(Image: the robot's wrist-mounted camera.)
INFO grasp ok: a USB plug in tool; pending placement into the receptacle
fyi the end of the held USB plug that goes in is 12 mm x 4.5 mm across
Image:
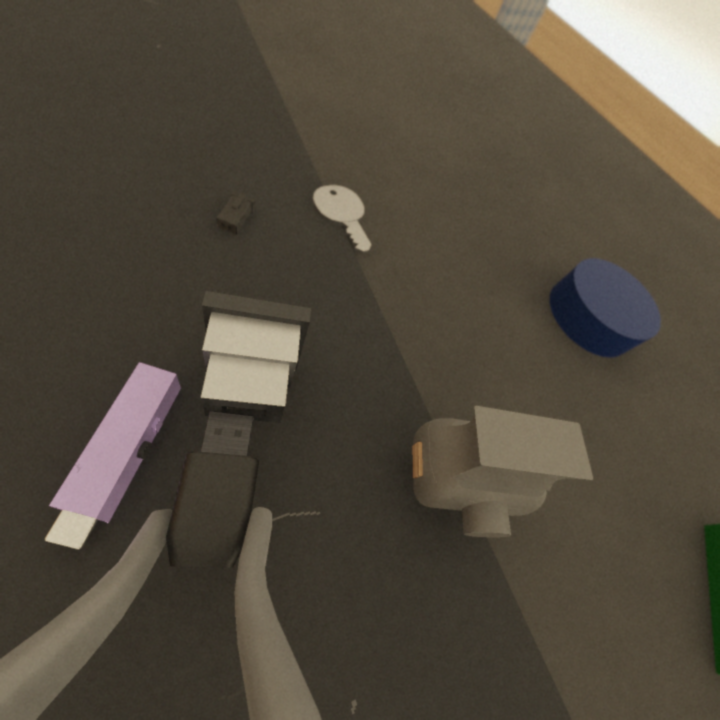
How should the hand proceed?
Shift the USB plug 3 mm right and 3 mm toward the camera. Then guide it straight in.
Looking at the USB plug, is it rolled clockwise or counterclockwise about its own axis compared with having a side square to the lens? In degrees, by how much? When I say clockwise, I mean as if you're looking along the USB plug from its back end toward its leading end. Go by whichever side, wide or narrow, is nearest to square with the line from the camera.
Counterclockwise, 4°
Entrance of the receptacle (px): (243, 411)
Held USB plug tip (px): (232, 415)
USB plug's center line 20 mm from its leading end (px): (217, 487)
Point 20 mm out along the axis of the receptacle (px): (232, 483)
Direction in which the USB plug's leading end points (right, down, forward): [0.02, -0.87, 0.48]
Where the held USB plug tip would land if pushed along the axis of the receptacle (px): (232, 413)
